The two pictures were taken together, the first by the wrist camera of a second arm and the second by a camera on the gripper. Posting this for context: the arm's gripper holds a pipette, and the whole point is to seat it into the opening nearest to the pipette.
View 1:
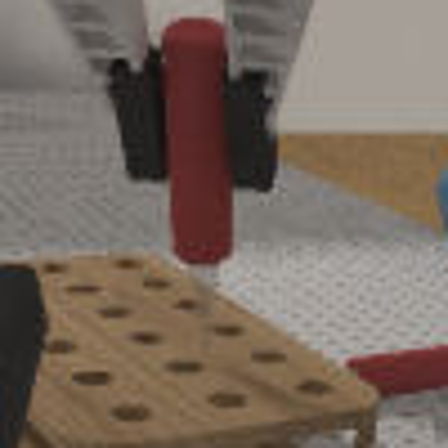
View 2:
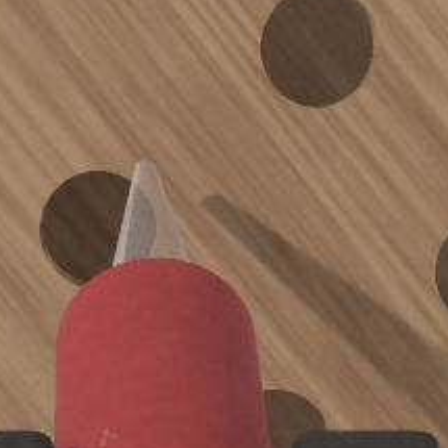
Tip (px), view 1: x=205, y=347
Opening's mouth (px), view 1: x=184, y=367
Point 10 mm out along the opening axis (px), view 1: x=186, y=328
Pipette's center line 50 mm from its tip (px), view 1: x=200, y=175
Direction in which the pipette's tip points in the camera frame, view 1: [-0.04, 0.77, 0.64]
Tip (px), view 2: x=145, y=168
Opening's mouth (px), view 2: x=98, y=230
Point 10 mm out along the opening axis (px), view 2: x=96, y=239
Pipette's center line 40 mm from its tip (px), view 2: x=160, y=419
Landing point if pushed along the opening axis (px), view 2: x=145, y=166
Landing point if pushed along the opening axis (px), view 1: x=204, y=362
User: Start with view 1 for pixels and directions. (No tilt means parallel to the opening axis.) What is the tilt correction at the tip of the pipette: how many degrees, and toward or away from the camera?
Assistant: 21° toward the camera
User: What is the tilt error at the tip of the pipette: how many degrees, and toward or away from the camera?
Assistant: 21° away from the camera
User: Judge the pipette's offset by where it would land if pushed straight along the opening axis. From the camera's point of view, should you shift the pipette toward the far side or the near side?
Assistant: The near side
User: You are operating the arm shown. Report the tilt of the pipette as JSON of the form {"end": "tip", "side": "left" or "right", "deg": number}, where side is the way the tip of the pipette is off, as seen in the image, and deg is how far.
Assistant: {"end": "tip", "side": "right", "deg": 4}
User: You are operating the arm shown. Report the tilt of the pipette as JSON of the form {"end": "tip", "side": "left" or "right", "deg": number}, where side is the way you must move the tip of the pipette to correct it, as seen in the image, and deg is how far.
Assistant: {"end": "tip", "side": "left", "deg": 4}
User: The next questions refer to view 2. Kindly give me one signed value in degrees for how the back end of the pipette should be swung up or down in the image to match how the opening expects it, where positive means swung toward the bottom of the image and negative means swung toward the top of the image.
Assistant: -22°
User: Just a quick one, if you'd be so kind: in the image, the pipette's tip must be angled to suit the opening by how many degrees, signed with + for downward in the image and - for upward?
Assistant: +22°
